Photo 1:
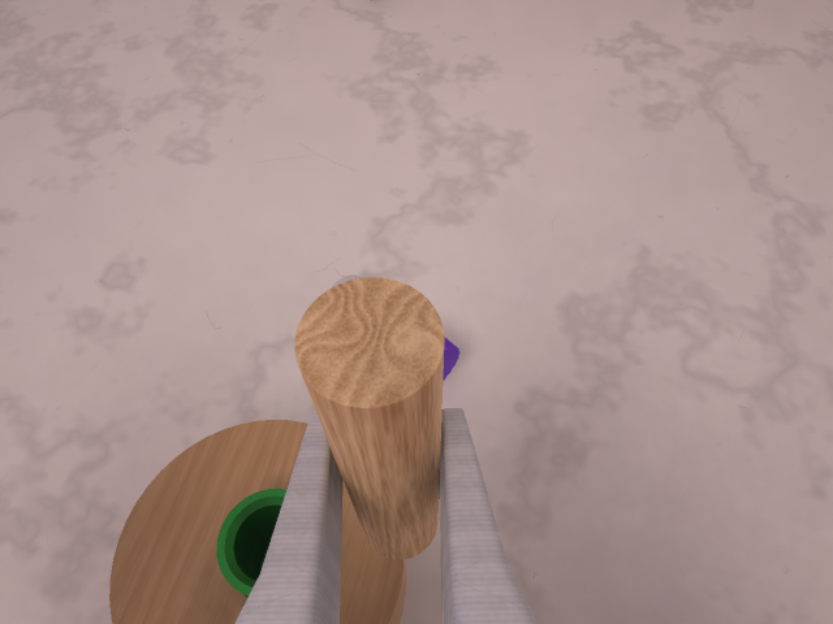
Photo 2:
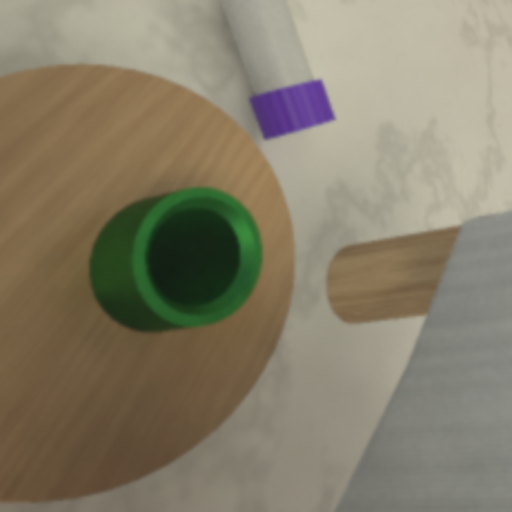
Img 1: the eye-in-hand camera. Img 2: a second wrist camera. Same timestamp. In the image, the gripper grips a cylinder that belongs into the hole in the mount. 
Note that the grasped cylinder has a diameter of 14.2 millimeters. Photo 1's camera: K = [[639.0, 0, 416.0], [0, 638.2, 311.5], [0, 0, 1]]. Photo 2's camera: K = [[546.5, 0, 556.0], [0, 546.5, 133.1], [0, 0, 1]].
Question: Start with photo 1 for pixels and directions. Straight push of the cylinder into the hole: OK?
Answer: No. Shift the cylinder 25.3 mm left and 2.4 mm toward the bottom of the picture. Then guide it straight in.

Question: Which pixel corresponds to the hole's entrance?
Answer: (269, 540)

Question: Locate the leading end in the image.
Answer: (400, 519)

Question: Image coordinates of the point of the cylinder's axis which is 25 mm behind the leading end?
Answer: (393, 479)

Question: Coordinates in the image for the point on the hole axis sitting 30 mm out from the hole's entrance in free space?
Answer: (231, 496)

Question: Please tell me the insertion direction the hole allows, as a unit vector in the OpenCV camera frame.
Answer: [0.00, 0.53, 0.85]

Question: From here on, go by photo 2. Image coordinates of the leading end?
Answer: (354, 283)

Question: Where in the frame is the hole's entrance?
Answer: (205, 254)

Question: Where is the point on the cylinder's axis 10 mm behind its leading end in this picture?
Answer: (399, 276)

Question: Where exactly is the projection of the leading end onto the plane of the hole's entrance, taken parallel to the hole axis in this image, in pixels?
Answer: (327, 287)

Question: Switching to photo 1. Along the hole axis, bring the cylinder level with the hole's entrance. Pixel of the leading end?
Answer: (400, 528)
